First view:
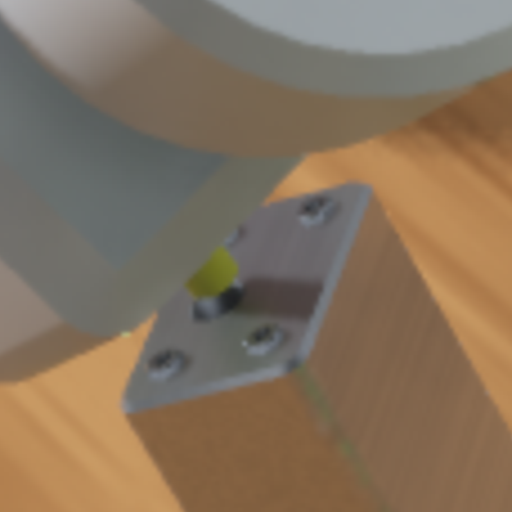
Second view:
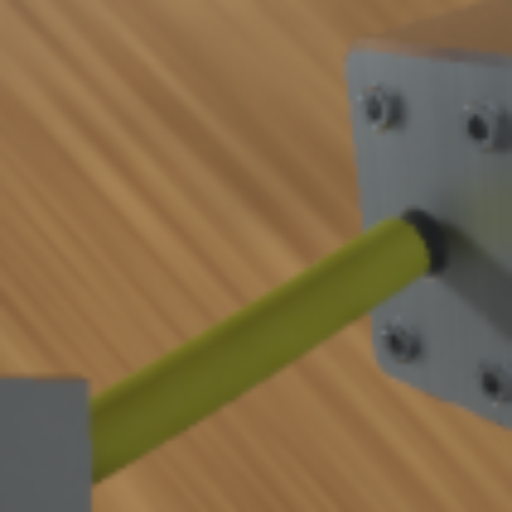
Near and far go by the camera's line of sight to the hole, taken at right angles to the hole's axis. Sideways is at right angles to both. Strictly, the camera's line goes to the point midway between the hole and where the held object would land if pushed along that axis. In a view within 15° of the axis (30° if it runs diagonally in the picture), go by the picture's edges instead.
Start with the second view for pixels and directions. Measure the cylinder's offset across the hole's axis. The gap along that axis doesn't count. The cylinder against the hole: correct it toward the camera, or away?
away

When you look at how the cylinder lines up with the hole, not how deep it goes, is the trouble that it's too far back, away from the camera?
No

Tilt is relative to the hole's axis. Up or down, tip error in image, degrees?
Up 8°

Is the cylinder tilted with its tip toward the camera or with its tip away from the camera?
It's tilted 5° with its tip toward the camera.

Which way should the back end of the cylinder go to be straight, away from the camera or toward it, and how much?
Toward the camera, 5 degrees.
